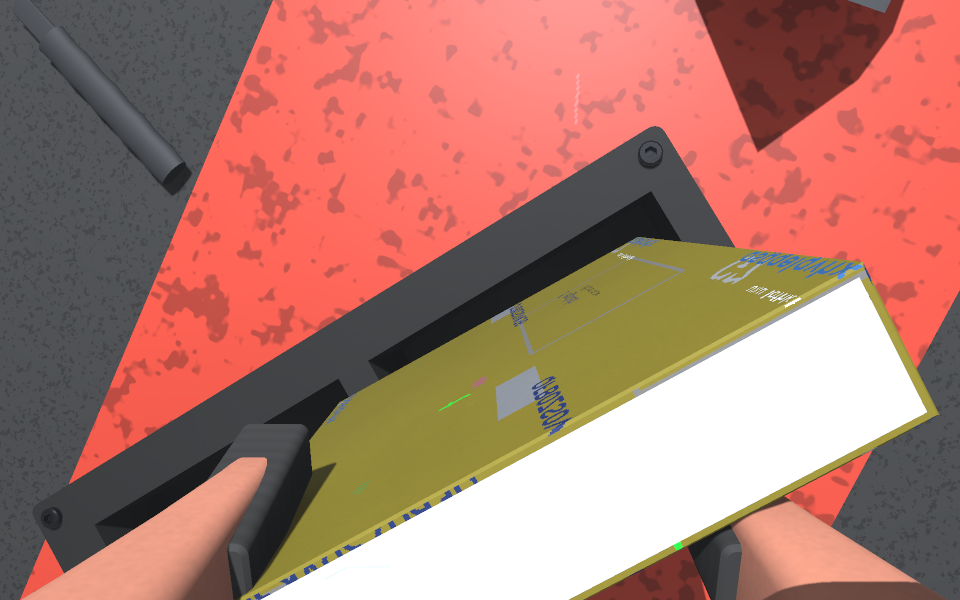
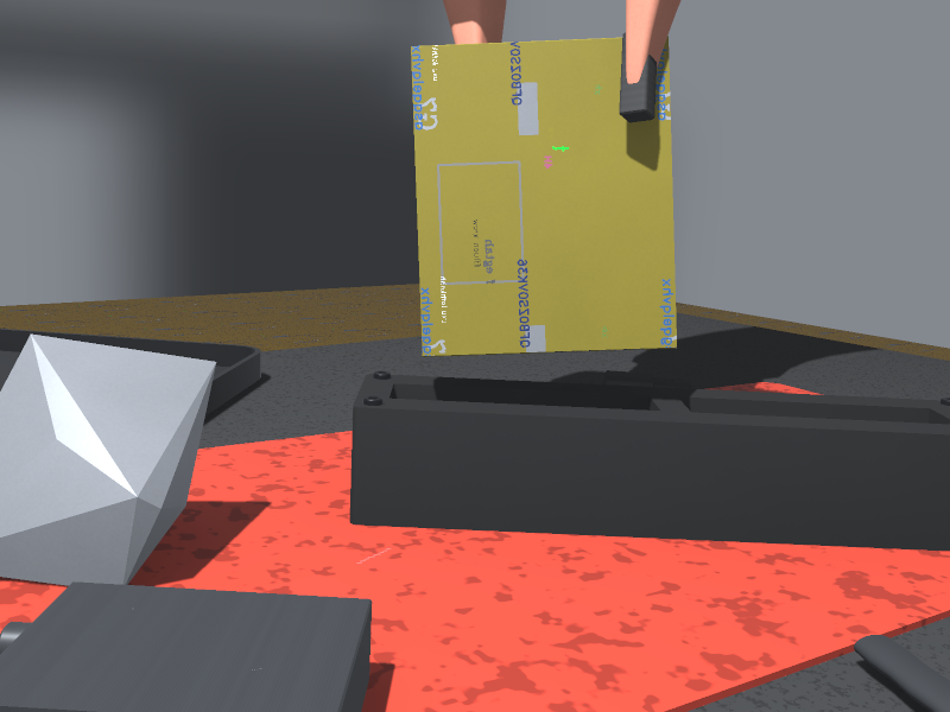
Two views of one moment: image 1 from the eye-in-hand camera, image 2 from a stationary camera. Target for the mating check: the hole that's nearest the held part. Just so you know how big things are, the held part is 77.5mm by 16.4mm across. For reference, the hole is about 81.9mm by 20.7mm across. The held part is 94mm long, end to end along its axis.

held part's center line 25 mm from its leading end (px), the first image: [507, 375]
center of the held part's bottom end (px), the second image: [548, 351]
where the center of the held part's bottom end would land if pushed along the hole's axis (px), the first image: [510, 345]
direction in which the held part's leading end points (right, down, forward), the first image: [0.01, -0.11, 0.99]
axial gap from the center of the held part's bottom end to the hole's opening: 14 mm
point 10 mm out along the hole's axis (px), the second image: [525, 365]
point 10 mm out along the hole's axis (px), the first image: [522, 317]

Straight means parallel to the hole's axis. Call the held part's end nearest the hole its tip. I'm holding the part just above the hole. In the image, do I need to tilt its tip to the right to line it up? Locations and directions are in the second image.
No

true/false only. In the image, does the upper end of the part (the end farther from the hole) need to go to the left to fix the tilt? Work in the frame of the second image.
false
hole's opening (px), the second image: [523, 396]

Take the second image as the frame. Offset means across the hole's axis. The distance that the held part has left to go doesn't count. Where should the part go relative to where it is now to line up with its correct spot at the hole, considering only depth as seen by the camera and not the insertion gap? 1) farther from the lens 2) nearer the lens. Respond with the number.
2

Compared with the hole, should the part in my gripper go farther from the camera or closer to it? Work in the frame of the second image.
It should go closer to the camera.
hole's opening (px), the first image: [526, 314]

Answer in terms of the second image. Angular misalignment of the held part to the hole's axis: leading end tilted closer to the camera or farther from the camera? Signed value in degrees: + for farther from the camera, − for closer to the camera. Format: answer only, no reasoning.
-8

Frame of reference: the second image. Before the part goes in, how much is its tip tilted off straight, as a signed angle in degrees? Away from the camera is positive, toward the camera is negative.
-8°
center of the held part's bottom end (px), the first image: [504, 351]
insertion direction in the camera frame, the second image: [-0.05, 0.98, 0.18]
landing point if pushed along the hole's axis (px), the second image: [545, 394]

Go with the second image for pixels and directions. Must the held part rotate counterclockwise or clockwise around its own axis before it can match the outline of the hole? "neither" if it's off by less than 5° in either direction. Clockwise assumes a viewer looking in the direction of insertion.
neither
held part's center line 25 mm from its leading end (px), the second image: [545, 271]

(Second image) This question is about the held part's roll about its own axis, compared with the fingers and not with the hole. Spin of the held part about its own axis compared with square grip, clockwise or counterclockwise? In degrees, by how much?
29° counterclockwise
